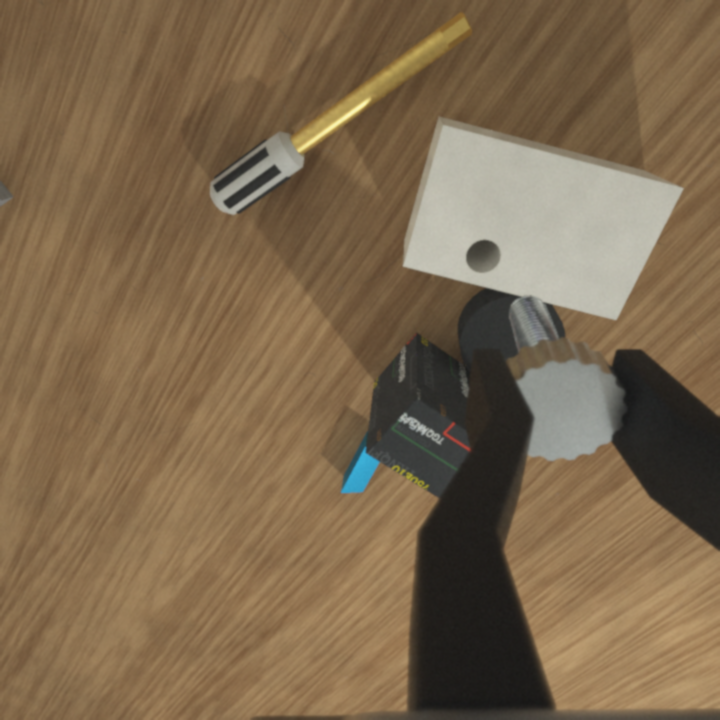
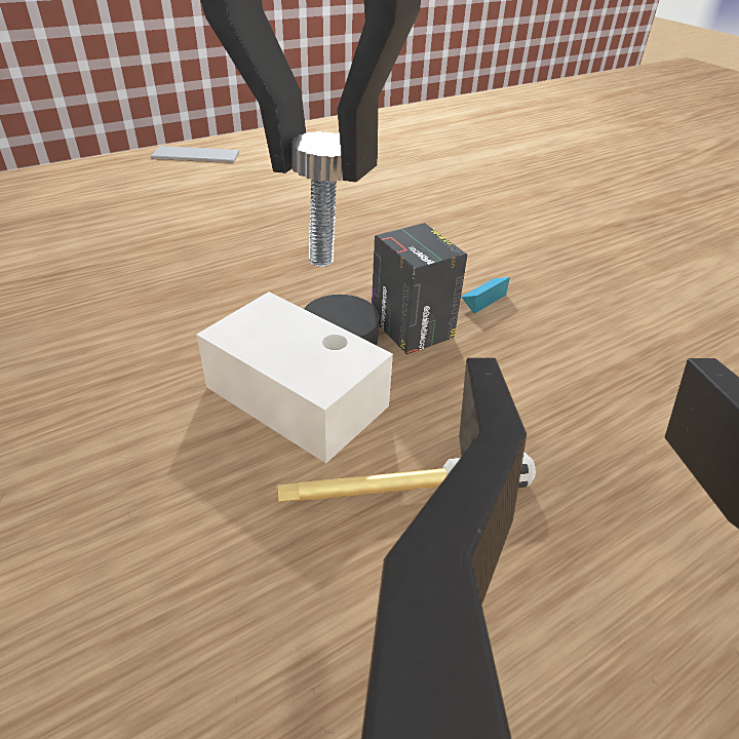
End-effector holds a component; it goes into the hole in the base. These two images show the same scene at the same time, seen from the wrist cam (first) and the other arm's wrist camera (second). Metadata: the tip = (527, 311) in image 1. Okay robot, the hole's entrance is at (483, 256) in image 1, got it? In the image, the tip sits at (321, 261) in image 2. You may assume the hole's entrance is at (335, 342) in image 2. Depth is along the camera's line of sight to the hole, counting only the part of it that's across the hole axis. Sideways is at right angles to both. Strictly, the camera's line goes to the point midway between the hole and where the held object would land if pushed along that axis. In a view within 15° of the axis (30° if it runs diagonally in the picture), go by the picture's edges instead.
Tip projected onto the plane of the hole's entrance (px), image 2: (322, 332)
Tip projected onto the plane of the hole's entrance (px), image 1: (506, 267)
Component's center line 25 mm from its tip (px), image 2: (322, 214)
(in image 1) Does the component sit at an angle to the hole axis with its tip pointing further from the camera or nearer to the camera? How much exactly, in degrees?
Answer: 0°
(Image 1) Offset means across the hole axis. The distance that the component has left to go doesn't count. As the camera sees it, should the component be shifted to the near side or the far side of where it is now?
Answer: the near side
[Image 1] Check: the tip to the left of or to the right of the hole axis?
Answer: Right
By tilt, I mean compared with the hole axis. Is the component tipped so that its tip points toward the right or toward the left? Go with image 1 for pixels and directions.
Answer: Its tip points toward the right.
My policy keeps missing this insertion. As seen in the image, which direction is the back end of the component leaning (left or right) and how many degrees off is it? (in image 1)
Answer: Left, 3 degrees
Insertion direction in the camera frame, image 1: [0.09, -0.47, 0.88]
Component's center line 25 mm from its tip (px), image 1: (539, 347)
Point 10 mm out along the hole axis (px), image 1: (486, 264)
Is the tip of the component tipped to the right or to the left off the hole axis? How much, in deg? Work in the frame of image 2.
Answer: 3° left
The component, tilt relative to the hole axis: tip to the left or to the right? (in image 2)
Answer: Left
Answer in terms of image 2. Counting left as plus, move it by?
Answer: -7 mm
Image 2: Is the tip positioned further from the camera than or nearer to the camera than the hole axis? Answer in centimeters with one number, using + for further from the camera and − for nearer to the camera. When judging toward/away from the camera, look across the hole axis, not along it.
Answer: 0.8
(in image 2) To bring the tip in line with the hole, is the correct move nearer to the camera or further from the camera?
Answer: Nearer
